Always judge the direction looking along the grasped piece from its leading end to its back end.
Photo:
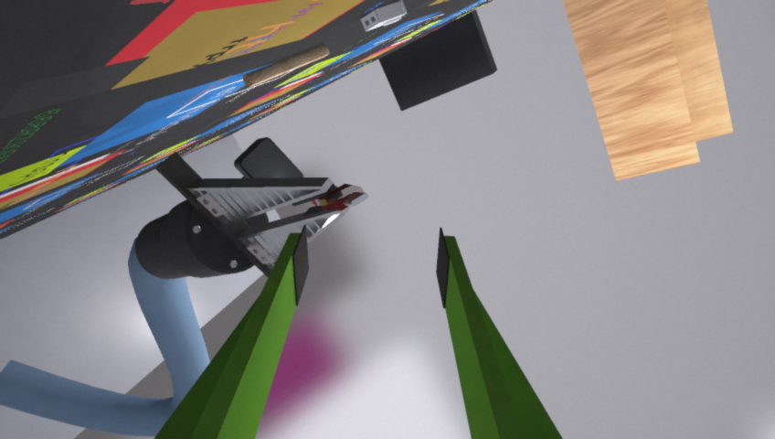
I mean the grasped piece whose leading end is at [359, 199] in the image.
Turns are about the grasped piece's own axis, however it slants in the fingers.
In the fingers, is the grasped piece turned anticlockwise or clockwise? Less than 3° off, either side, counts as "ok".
clockwise
